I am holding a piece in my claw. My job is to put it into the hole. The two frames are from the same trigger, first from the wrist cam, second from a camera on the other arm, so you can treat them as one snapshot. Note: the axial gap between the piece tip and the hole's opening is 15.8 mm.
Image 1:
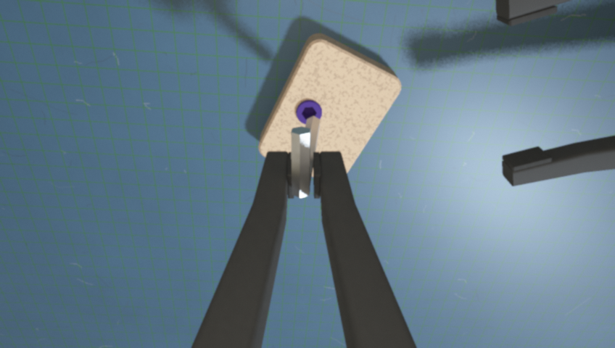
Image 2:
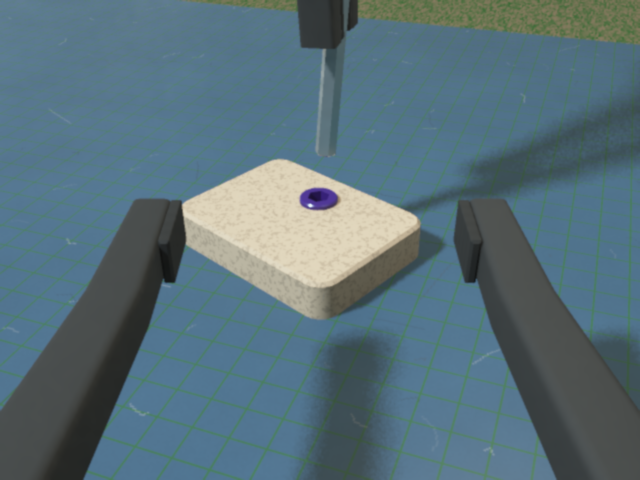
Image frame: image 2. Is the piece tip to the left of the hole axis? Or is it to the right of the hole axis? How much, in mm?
2.2 mm right

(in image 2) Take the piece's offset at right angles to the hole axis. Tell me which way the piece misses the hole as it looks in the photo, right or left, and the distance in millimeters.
Right, 2.2 millimeters

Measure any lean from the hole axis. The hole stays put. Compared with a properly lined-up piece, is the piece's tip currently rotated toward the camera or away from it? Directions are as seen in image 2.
The tip is rotated 5° toward the camera.

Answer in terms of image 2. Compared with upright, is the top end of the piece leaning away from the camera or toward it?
away

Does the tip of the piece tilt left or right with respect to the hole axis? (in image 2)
Left
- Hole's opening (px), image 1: [309, 113]
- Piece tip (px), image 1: [313, 122]
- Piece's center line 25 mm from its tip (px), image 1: [308, 147]
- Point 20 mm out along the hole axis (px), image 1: [310, 132]
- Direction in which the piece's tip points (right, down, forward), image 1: [0.10, -0.48, 0.87]
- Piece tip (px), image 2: [325, 153]
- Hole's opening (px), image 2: [318, 196]
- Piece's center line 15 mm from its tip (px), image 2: [329, 104]
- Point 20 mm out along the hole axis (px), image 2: [317, 137]
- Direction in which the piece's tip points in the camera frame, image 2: [-0.07, 0.88, 0.47]
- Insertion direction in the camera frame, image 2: [0.01, 0.83, 0.55]
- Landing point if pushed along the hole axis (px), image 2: [325, 199]
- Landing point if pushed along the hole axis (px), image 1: [312, 107]

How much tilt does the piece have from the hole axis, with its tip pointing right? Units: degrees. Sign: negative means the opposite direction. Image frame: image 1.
6

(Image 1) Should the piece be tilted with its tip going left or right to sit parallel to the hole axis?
Left
